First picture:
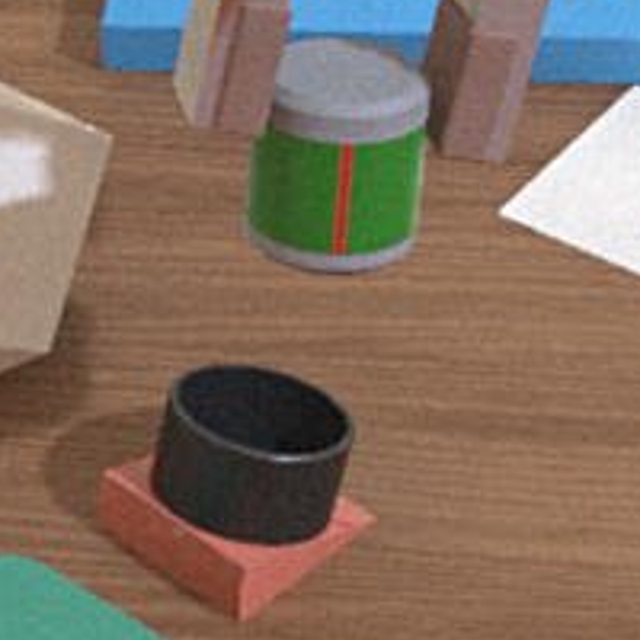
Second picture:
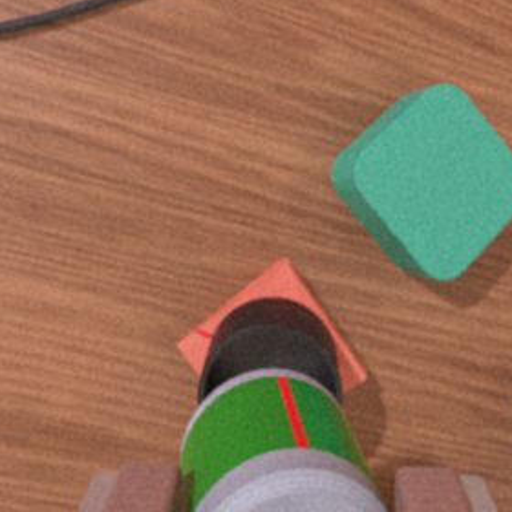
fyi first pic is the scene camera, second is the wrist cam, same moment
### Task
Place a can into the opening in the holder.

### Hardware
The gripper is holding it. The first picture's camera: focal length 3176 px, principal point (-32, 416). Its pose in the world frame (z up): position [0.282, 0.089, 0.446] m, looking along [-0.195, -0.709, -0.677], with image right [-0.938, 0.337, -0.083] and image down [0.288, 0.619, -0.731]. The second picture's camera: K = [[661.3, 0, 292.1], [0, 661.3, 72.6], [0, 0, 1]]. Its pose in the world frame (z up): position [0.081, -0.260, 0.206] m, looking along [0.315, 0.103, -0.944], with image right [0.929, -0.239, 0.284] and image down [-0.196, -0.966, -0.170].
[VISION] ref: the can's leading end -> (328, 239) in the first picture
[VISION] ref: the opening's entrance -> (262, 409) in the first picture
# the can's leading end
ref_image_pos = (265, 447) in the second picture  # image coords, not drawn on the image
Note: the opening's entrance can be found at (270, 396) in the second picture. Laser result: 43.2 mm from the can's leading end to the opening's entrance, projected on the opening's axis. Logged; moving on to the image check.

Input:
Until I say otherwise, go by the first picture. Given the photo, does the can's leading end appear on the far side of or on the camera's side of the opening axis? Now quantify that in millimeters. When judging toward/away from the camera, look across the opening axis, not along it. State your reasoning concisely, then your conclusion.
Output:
The first picture: leading end at (328, 239), opening at (262, 409)
The second picture: leading end at (265, 447), opening at (270, 396)
Let g be the gap along the axis, d the offset away from the first picture's camera, and s the offset to the right in the first picture
s ≈ 4.0 mm
In the first picture it looks 32.4 mm out along the axis: 0.89 g + 0.46 d = 32.4
In the second picture it looks 8.3 mm out along the axis: 0.46 g + 0.85 d - 0.25 s = 8.3
Solving: g = 42.7 mm, d = -12.2 mm
Final answer: 12.2 mm to the camera's side
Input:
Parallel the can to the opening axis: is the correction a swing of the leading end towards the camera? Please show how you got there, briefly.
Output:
If it were straight, the can would be seen about 66° from end-on
It's seen about 63° from end-on
Its rear end leans 66 - 63 = 3° towards the camera, so its leading end points away from the camera
Final answer: Yes
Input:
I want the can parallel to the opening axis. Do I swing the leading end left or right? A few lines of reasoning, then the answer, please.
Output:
Leading end at (328, 239)
30 mm back along its center line: (341, 87)
If it were straight, that would be at (367, 87)
The difference has a component of 25.4 px left
At about 5.76 px/mm, that's 25.4 / 5.76 = 4.4 mm
Its rear end leans asin(4.4 / 30) = 8° that way, so its leading end points right
Final answer: Left
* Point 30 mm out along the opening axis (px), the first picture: (298, 270)
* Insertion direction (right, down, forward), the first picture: [-0.17, 0.86, 0.48]
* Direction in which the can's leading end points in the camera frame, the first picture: [-0.02, 0.86, 0.51]
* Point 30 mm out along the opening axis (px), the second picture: (265, 473)
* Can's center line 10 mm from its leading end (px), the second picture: (272, 481)
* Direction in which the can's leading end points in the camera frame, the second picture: [-0.16, -0.02, 0.99]
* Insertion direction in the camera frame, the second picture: [-0.01, -0.03, 1.00]
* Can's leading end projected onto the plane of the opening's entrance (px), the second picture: (271, 344)
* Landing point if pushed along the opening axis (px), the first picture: (275, 445)
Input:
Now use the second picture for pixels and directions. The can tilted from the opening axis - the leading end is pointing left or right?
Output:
Left
